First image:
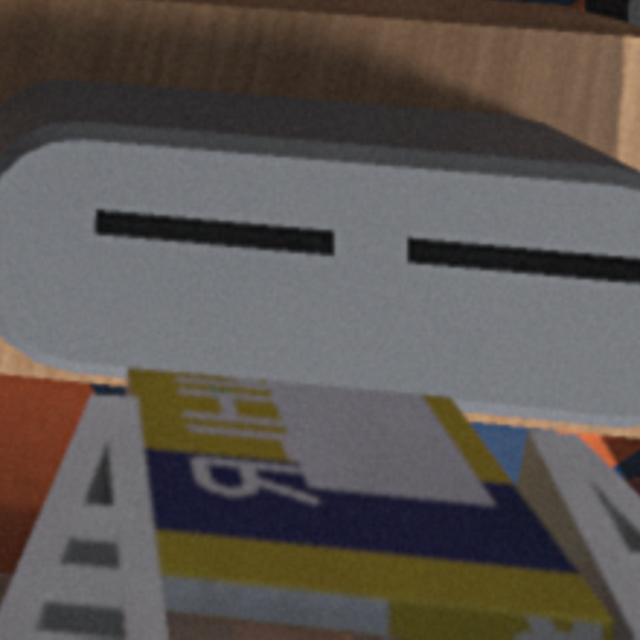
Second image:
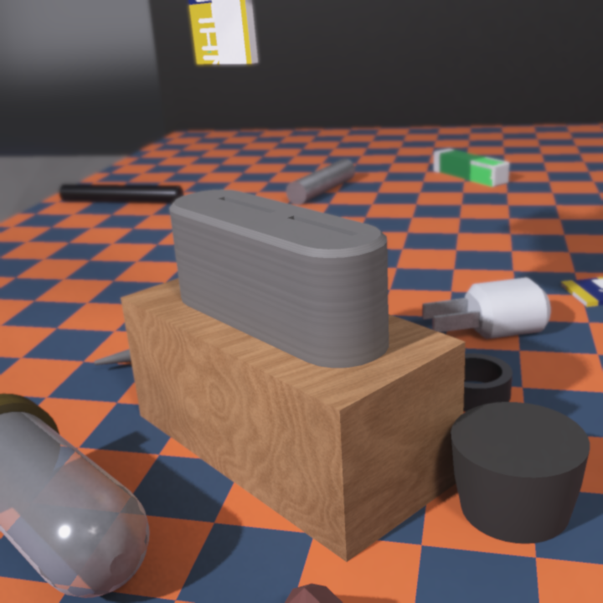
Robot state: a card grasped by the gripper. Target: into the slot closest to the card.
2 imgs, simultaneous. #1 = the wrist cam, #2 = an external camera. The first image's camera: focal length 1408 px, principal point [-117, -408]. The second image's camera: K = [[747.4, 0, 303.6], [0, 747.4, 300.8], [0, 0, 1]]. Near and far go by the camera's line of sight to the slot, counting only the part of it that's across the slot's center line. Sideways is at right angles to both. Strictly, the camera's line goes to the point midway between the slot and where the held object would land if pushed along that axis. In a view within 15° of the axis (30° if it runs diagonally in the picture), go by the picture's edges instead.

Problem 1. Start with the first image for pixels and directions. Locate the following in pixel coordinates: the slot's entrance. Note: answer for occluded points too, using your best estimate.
[213, 232]

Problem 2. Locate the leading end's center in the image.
[286, 396]

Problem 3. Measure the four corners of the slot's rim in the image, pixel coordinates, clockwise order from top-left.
[95, 209], [334, 230], [334, 256], [94, 234]

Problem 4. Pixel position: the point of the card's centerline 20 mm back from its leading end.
[337, 515]

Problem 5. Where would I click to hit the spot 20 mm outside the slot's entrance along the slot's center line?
[246, 291]

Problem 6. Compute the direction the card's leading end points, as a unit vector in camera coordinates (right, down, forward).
[0.12, 0.18, 0.98]

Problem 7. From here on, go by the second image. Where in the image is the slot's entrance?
[246, 204]

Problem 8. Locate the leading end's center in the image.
[226, 64]

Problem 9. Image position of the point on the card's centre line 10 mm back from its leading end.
[221, 23]

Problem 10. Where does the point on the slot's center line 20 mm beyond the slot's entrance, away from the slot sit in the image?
[239, 134]

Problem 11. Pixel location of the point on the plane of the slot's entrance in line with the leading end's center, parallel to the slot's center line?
[239, 206]

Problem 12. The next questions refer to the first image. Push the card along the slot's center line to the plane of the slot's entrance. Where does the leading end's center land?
[212, 254]

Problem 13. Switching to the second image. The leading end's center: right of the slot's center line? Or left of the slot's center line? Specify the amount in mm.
2 mm left

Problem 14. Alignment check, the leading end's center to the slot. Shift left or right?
right

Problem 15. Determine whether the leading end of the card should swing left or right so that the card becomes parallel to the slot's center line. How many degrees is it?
1 degree left

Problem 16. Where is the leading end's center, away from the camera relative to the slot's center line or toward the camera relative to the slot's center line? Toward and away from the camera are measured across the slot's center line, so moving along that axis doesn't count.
toward

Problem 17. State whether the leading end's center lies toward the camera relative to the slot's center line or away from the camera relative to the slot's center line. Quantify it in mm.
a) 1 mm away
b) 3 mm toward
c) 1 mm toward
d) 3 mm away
c

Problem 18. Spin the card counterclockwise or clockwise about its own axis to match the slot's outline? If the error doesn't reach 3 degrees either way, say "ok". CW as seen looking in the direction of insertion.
ok

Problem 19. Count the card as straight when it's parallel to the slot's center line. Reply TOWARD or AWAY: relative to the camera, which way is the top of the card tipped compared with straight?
AWAY

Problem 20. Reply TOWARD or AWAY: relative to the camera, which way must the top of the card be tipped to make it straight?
TOWARD

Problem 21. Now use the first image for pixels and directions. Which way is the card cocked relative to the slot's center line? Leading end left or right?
right

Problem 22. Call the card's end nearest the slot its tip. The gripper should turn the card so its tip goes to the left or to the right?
So the tip goes to the left.
